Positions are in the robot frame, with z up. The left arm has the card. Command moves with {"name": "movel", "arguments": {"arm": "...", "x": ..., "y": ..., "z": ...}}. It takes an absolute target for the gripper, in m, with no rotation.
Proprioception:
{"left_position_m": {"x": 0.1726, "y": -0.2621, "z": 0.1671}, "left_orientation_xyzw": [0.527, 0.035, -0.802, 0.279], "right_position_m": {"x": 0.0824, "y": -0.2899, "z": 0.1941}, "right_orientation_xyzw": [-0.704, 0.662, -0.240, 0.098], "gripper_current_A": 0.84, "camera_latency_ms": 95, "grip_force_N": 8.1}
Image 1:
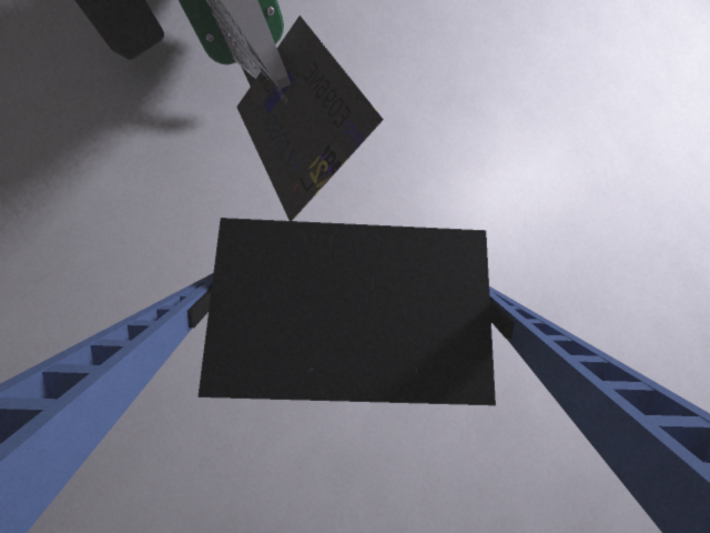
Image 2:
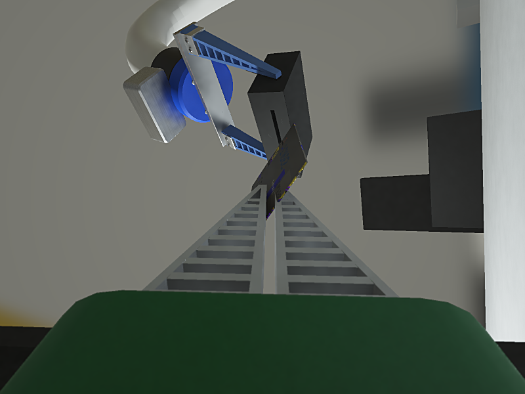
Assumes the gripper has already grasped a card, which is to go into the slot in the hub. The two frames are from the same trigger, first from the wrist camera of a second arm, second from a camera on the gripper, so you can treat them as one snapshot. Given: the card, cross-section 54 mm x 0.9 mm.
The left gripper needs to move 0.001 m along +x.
{"name": "movel", "arguments": {"arm": "left", "x": 0.1736, "y": -0.2621, "z": 0.1671}}
